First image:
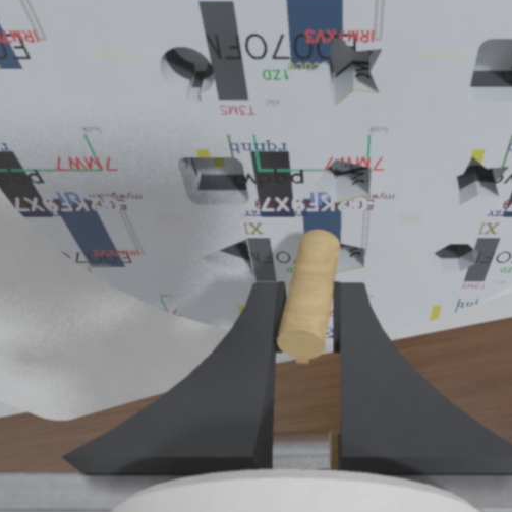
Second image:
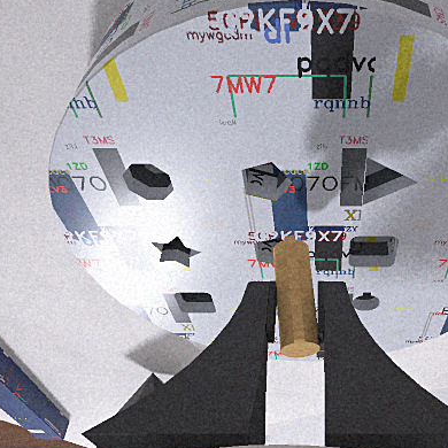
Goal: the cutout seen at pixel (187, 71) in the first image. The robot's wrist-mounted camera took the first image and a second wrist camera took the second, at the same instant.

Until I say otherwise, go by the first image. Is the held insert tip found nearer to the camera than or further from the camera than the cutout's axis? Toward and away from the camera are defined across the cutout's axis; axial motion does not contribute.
Further

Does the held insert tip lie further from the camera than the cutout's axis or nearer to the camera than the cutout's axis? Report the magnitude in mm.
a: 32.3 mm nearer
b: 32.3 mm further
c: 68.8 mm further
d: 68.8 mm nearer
b

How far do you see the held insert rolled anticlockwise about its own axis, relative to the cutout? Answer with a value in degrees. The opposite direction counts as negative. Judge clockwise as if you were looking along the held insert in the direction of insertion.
0

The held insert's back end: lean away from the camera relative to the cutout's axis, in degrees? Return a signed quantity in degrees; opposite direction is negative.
-5

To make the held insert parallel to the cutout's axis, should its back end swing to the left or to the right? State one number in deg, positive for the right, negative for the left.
+7

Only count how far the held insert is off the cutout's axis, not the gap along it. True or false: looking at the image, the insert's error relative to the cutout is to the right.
True
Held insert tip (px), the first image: [319, 245]
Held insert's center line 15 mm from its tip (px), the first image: [310, 293]
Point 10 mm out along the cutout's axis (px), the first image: [178, 105]
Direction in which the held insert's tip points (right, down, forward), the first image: [0.11, -0.75, 0.65]
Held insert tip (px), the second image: [291, 249]
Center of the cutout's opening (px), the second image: [365, 303]
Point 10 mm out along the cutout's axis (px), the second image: [367, 328]
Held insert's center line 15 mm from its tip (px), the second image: [295, 299]
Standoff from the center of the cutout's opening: 8.6 mm
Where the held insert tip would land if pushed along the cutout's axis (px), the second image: [292, 225]
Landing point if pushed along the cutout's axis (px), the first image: [320, 217]
